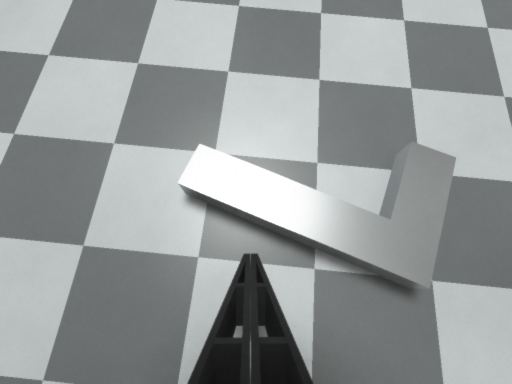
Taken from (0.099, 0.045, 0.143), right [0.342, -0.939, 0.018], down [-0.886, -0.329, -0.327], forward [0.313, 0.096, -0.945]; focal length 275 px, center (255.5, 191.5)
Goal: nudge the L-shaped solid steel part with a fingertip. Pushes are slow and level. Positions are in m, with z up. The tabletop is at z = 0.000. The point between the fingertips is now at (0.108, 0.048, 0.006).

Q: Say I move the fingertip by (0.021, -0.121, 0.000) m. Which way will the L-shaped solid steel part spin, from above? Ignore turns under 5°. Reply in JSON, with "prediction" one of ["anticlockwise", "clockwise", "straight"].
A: {"prediction": "straight"}
